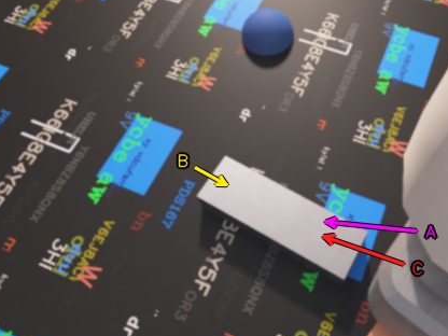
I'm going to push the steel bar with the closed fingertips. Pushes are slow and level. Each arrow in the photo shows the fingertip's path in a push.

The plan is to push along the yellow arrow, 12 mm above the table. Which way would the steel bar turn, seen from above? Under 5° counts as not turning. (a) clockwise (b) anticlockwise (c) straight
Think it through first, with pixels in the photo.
The push goes from (195, 168) to (226, 184).
In the photo, it goes mostly right.
The center of mass is at (281, 218).
The push's line passes through the center of mass.
Pushing right, through the center of mass, slides it with almost no turn.
Answer: c
